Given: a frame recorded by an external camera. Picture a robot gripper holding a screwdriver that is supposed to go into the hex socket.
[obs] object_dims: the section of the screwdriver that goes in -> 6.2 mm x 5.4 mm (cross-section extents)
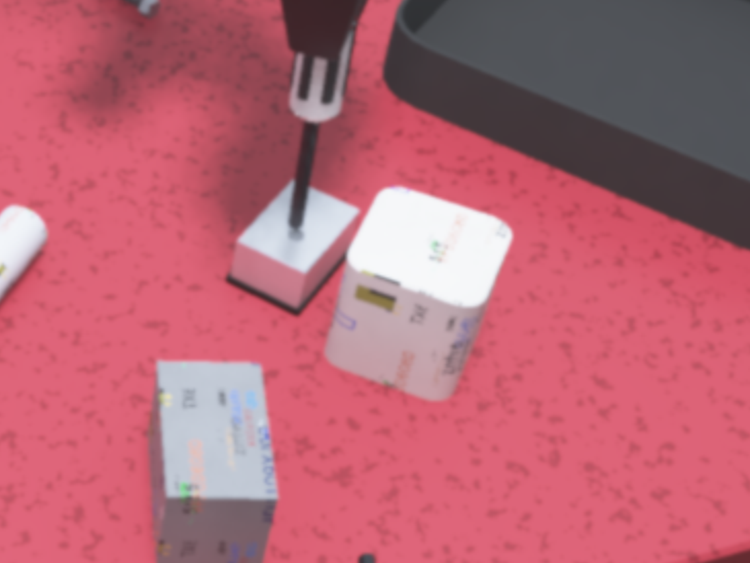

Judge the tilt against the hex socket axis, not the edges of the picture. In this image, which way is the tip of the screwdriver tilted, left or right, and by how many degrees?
Right, 2 degrees
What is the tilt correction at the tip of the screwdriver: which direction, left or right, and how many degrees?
Left, 2°
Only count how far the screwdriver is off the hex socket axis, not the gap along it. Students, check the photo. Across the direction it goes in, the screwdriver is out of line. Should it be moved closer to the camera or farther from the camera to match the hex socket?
Closer
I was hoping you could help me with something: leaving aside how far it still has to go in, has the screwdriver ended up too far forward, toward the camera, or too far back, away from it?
back
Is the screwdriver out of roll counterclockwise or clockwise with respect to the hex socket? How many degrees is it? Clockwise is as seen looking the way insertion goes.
Unclear from this view: probably between 7° clockwise and 38° counterclockwise. A closer look or another angle would help.
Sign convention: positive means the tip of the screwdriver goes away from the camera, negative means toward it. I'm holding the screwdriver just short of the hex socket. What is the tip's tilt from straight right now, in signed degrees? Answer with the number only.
-4
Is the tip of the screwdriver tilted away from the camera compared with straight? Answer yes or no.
no
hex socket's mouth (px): [296, 235]
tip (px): [295, 225]
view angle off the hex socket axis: 48°
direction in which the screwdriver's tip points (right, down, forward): [-0.01, 0.73, 0.68]
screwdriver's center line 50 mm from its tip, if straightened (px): [316, 124]
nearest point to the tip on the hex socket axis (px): [297, 230]
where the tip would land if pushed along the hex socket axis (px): [294, 230]
